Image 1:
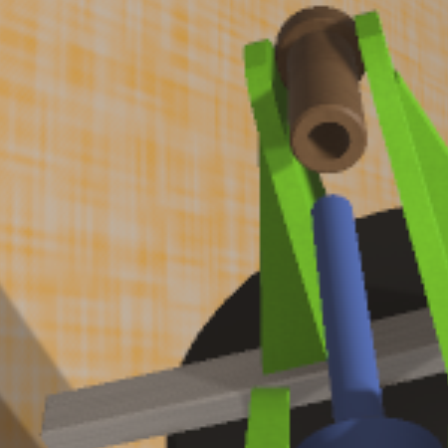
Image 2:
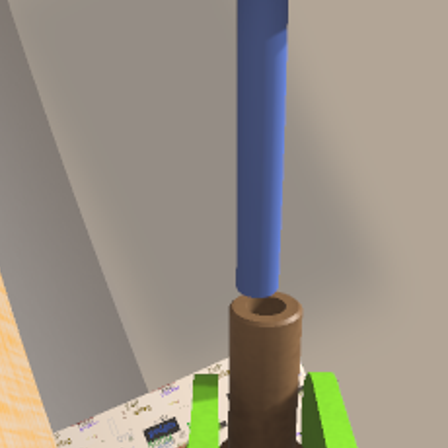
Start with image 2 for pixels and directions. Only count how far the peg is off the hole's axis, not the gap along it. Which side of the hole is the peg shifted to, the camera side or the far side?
The camera side, 5.5 mm.

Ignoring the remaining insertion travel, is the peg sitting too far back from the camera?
No.

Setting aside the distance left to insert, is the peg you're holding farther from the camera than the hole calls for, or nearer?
Nearer

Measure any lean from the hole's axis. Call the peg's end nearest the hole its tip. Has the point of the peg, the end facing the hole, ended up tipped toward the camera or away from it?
Away from it

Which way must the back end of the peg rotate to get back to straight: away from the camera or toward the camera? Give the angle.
Away from the camera, 9°

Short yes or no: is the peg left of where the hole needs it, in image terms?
Yes
